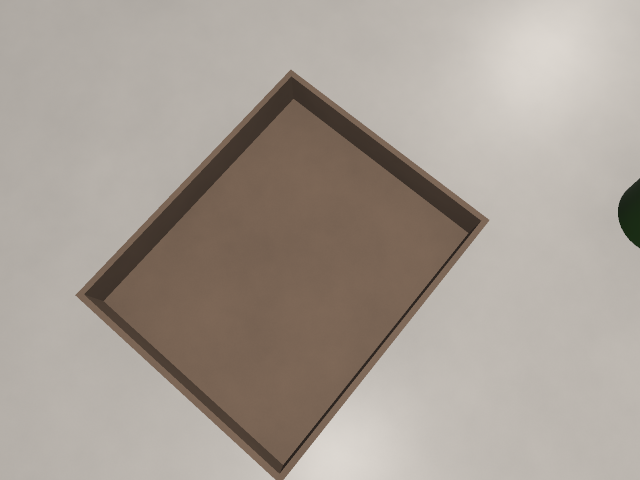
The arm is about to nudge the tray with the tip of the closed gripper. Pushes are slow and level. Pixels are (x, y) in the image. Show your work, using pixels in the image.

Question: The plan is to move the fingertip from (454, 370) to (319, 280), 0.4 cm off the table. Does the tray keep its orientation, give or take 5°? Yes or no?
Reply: Center of mass: (288, 264)
Looking along the push, its line passes 0.4 cm right of the center of mass.
That leaves almost no lever to turn it.
Answer: Yes
